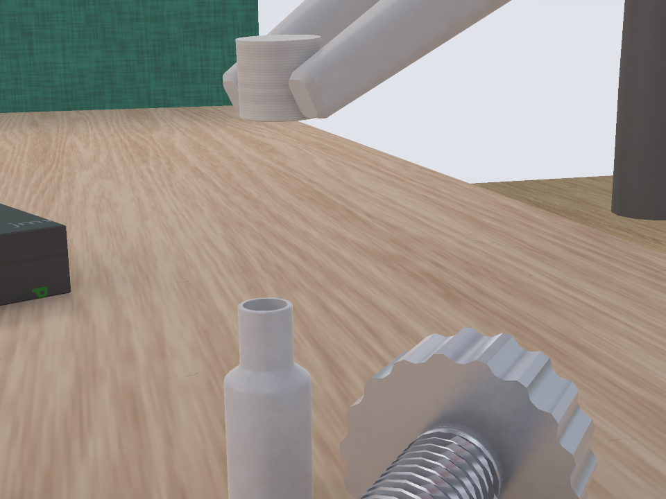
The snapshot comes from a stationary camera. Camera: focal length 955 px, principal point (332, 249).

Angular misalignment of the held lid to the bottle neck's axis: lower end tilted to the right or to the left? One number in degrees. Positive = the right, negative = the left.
1
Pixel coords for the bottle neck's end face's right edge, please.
(292, 303)
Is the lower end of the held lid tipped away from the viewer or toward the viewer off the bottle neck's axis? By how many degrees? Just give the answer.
4° away
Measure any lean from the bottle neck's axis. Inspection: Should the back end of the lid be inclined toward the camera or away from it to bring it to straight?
The back end should be inclined 4° away from the camera.
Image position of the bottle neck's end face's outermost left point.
(237, 305)
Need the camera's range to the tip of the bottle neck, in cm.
21.4 cm
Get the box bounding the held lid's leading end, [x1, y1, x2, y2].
[240, 109, 323, 122]
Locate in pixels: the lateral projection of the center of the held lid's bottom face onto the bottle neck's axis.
(259, 113)
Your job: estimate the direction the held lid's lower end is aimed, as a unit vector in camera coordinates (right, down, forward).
[0.03, 0.96, 0.29]
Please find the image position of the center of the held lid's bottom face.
(281, 115)
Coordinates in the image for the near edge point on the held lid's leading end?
(282, 122)
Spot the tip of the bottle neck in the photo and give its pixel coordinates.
(265, 304)
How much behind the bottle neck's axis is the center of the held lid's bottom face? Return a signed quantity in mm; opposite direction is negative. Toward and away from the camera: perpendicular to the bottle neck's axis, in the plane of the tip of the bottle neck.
-6.4
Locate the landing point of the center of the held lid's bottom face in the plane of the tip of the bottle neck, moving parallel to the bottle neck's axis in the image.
(286, 312)
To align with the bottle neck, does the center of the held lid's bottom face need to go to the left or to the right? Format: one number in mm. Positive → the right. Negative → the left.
-4.6
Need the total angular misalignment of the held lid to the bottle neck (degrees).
4
